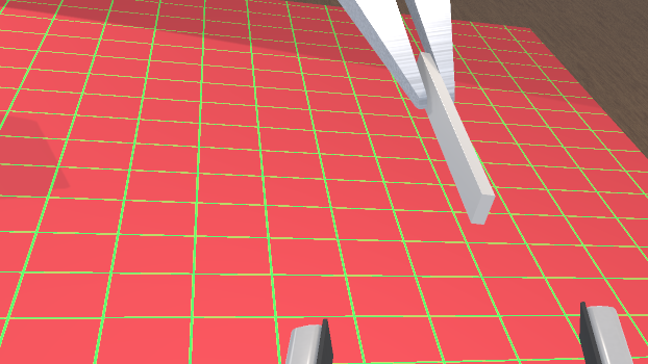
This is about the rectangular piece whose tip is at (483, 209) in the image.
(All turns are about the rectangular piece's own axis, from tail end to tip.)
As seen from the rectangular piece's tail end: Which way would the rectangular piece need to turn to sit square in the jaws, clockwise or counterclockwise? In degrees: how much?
Clockwise, 20 degrees
